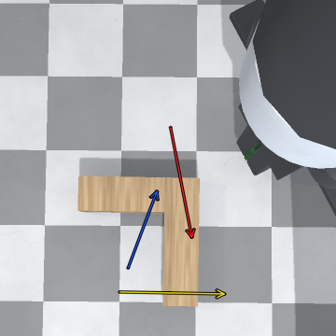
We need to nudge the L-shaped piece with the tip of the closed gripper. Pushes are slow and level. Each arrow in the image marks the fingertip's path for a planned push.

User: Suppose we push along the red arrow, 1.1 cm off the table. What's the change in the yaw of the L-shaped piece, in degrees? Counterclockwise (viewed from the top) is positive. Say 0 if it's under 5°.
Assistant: -46
